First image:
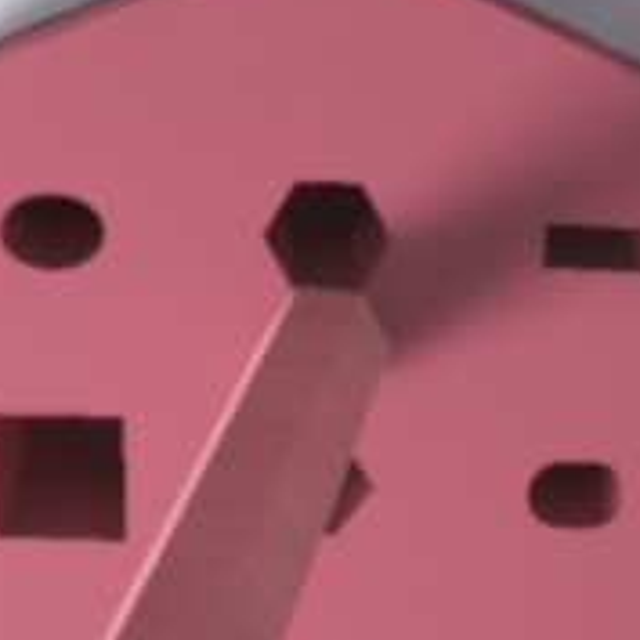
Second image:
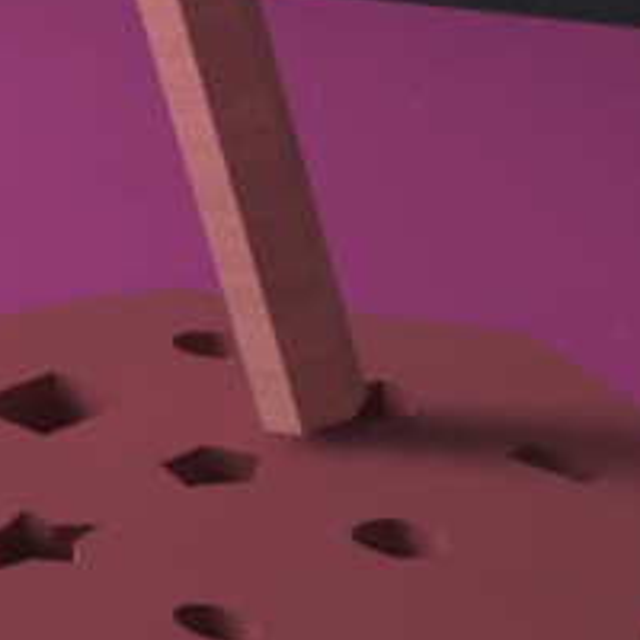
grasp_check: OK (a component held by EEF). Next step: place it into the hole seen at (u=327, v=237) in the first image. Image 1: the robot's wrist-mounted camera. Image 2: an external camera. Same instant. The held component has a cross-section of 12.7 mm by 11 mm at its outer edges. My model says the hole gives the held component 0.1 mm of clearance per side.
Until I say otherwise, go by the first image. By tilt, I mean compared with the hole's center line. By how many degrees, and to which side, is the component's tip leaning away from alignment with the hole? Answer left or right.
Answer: 13 degrees, right
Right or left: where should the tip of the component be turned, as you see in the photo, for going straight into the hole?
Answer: left
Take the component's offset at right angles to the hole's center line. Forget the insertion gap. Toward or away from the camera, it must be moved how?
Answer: Toward the camera
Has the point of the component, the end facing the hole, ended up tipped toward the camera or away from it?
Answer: Toward the camera
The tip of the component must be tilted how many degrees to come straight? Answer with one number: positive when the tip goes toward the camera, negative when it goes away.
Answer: -8°
